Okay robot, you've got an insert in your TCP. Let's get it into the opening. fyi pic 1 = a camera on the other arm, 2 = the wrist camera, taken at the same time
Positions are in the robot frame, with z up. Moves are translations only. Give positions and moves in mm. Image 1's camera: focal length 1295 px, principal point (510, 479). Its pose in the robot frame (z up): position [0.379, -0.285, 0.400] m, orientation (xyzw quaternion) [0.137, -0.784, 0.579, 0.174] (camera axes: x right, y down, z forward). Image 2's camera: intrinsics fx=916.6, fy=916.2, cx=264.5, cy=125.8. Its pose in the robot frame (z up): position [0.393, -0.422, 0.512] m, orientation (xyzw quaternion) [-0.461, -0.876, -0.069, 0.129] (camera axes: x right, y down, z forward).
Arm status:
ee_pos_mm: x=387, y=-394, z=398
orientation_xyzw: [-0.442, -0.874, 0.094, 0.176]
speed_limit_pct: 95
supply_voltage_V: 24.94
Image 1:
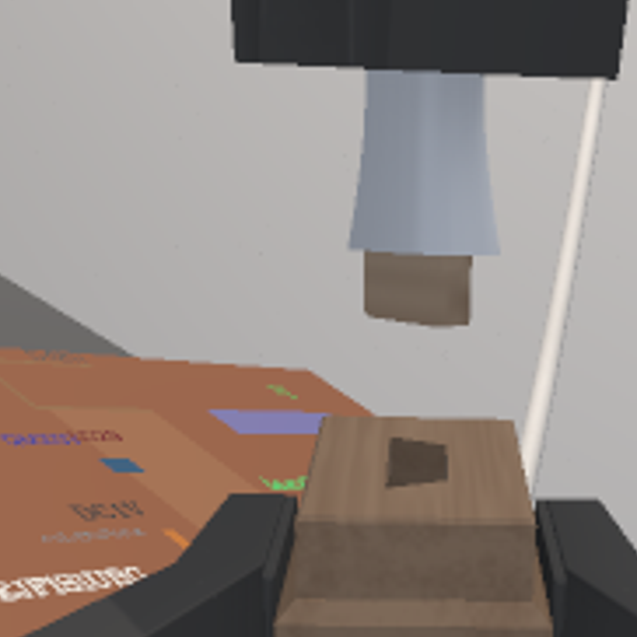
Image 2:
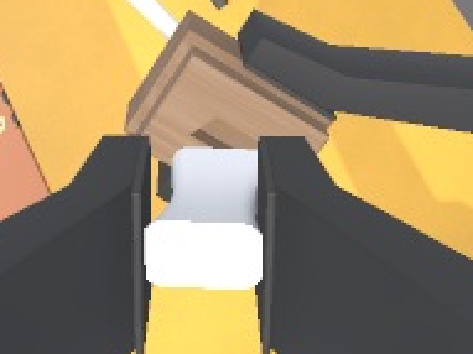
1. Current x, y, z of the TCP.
x=387, y=-394, z=398

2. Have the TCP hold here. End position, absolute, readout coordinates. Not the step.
x=387, y=-394, z=398

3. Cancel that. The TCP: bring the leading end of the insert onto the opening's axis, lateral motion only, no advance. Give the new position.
x=387, y=-392, z=398
